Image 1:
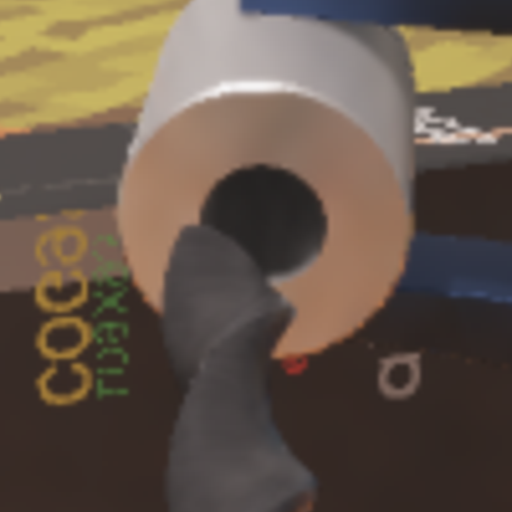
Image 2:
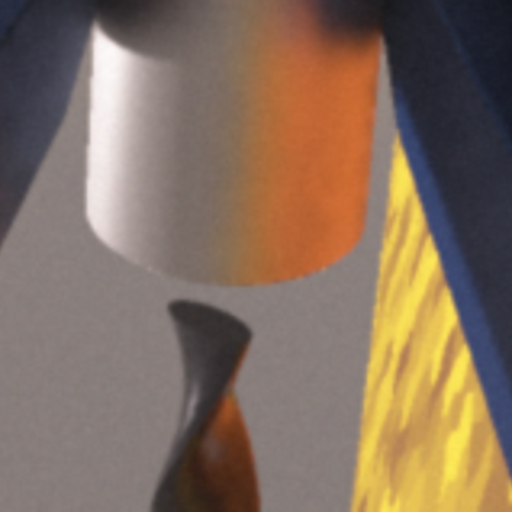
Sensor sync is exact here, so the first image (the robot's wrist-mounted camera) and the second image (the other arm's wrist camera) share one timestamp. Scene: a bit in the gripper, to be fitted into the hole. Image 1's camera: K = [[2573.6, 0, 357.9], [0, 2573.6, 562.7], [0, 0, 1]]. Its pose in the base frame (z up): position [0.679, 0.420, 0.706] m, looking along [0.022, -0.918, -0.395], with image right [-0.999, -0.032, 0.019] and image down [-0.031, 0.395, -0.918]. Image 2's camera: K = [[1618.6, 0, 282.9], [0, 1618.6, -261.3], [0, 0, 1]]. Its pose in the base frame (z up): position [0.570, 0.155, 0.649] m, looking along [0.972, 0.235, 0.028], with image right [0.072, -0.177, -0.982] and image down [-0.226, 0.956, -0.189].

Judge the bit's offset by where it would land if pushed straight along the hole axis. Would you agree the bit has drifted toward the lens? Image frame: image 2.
No
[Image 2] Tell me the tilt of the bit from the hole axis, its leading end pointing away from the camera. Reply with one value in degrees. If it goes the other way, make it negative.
7
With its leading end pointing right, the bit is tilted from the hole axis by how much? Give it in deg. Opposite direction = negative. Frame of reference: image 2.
-3
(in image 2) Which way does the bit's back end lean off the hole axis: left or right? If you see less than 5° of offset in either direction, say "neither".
neither
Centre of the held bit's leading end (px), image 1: (225, 271)
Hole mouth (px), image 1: (263, 225)
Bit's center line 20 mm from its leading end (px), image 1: (236, 402)
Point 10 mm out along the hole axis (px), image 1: (254, 275)
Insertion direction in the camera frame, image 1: [0.03, -0.49, 0.87]
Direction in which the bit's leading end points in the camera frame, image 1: [-0.08, -0.54, 0.84]
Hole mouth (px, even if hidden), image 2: (226, 210)
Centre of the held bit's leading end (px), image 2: (209, 320)
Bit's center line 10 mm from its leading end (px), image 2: (207, 429)
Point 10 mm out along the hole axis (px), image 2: (219, 317)
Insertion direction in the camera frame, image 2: [0.07, -0.97, -0.23]
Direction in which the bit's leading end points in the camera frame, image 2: [0.02, -0.99, -0.11]
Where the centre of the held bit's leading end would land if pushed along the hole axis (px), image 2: (217, 197)
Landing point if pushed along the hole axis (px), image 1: (237, 213)
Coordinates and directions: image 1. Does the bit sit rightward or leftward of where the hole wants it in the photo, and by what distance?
Leftward, 2.2 mm
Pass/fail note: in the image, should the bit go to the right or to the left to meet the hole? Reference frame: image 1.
To the right
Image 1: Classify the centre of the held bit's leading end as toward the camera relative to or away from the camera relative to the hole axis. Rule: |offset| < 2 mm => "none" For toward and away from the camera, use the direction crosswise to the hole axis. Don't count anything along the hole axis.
none
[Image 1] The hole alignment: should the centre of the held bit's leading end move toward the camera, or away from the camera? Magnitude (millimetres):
0.6 mm away
